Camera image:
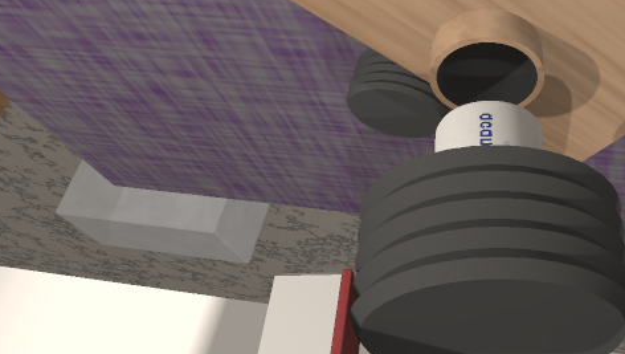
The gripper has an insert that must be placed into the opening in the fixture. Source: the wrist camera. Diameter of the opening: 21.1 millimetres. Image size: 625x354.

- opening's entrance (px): (487, 78)
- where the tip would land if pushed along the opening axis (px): (487, 71)
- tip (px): (488, 131)
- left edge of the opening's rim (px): (436, 79)

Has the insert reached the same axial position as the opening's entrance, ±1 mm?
no
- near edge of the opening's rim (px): (486, 42)
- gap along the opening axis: 16 mm
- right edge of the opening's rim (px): (537, 77)

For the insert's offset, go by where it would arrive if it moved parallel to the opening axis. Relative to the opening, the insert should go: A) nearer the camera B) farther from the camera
B

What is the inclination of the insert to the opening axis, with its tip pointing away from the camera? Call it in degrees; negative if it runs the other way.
-4.0

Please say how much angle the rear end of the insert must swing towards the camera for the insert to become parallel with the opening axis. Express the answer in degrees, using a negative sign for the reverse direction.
+4.0
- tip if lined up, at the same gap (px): (488, 139)
